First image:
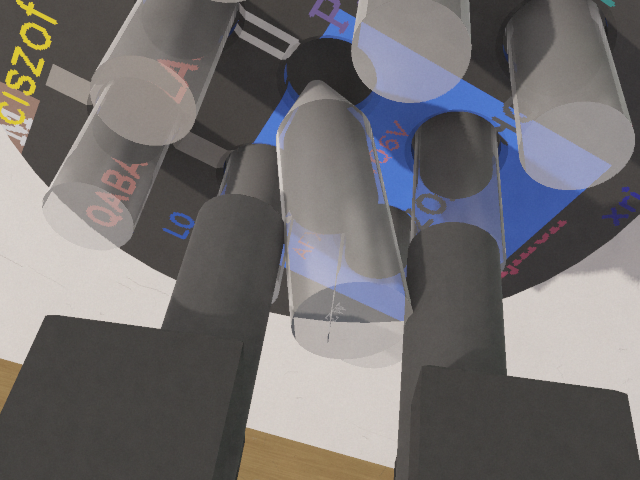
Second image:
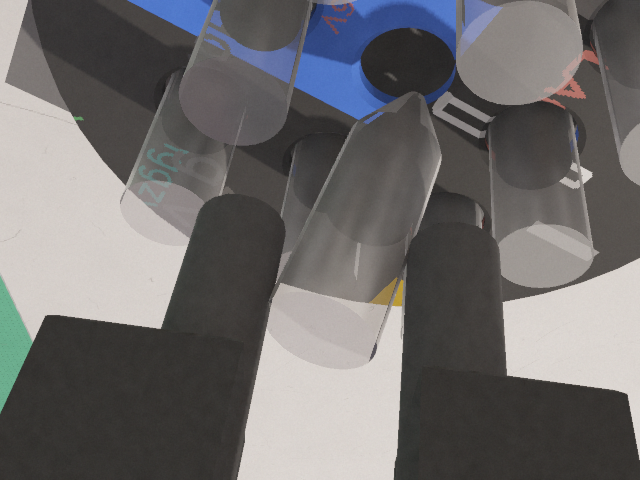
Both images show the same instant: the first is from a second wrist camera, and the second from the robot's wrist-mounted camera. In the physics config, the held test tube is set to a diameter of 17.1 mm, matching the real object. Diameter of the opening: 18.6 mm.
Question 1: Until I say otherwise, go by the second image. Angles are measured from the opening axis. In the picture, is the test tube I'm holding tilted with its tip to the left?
No

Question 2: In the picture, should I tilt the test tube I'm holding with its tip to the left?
Yes

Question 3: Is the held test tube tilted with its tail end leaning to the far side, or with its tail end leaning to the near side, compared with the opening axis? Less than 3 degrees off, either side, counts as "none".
none

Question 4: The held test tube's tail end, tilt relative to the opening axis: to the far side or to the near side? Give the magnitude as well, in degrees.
1 degree to the near side

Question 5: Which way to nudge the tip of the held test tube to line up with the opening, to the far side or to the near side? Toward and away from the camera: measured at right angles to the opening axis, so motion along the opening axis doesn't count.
near side

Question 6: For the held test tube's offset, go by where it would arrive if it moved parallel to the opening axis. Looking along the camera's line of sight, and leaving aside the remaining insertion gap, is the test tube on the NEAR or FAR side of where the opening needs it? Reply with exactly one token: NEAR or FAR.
FAR

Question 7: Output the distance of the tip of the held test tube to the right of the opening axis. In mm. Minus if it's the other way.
1.9

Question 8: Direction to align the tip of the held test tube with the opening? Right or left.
left
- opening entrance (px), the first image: (329, 83)
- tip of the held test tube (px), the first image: (316, 89)
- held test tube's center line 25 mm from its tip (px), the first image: (329, 174)
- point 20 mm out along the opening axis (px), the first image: (317, 145)
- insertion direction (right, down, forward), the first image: [0.12, -0.69, 0.71]
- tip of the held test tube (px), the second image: (414, 100)
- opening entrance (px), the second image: (406, 73)
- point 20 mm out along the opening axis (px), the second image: (401, 141)
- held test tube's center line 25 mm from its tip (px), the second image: (379, 187)
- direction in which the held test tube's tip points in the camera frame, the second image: [0.32, -0.69, 0.65]
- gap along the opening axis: 5.6 mm
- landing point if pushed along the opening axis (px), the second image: (415, 83)
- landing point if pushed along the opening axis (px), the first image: (319, 73)

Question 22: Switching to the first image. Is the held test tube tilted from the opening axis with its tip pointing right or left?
left

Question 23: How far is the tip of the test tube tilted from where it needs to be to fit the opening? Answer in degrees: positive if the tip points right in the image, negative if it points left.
-12°

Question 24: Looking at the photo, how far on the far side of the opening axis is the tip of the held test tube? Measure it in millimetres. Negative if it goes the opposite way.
-1.8

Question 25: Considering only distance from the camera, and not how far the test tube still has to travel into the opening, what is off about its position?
It is too close to the camera
